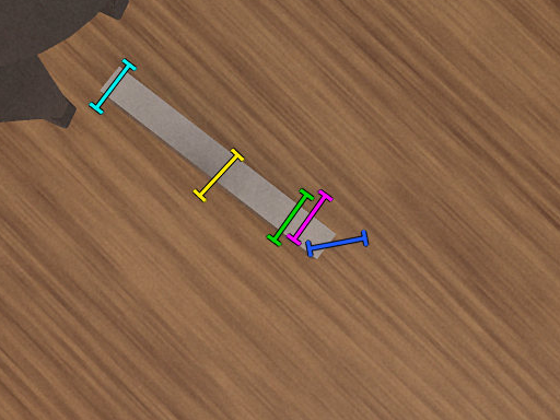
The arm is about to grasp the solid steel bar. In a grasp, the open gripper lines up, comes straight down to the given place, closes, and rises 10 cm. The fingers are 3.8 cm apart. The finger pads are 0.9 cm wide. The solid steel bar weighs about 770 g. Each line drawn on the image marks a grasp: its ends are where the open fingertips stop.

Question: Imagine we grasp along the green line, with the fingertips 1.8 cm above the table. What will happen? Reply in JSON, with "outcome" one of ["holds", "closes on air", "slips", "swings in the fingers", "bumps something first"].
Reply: {"outcome": "swings in the fingers"}
